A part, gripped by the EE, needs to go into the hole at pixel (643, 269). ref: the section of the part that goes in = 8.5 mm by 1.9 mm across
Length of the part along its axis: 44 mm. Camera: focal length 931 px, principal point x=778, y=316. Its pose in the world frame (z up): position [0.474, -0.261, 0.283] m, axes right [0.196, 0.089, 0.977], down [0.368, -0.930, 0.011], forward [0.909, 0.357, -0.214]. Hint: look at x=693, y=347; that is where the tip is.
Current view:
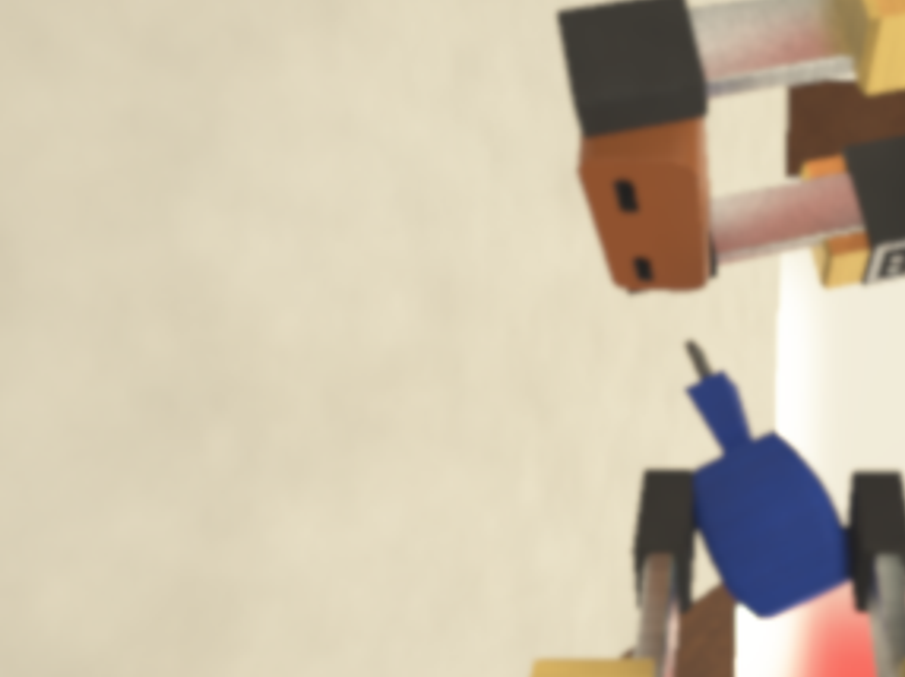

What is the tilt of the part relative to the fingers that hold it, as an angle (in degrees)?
40°
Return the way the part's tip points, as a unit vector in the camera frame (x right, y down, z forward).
[-0.41, -0.85, 0.33]
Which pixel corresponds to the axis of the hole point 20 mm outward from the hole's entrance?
x=636, y=394
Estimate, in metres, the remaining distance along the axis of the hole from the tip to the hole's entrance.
0.0080 m
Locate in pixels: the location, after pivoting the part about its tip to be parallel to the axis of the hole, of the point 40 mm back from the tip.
x=684, y=602
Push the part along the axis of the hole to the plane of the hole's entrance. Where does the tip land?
x=695, y=302
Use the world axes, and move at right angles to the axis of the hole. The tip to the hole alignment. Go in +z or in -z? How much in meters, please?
-z, 0.0042 m
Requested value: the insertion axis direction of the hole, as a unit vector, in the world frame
[0.00, 1.00, -0.09]
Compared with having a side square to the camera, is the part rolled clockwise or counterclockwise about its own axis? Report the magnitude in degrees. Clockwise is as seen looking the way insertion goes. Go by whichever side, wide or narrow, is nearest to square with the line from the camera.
Hard to tell from this view: probably between 14° clockwise and 15° counterclockwise. I'd look again from closer, or from another side.
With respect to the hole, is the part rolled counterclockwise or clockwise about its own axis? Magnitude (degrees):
Hard to tell from this view: probably between 3° counterclockwise and 31° counterclockwise. A closer look or another angle would help.
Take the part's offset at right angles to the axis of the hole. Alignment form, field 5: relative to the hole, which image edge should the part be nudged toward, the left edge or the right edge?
Left edge
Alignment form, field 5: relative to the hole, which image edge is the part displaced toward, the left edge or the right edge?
Right edge
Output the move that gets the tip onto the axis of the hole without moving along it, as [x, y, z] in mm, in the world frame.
[-13.8, -0.4, -4.2]
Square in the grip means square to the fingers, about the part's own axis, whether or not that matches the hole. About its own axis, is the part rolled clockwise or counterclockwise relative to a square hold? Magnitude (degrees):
Can't tell exactly from this view: probably between 0° and 29° counterclockwise. I'd look again from closer, or from another side.
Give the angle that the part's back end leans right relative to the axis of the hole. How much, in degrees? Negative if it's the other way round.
24
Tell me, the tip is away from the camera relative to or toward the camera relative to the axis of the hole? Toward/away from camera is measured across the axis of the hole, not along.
away
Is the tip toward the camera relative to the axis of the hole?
no
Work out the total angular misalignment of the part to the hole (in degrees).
24°
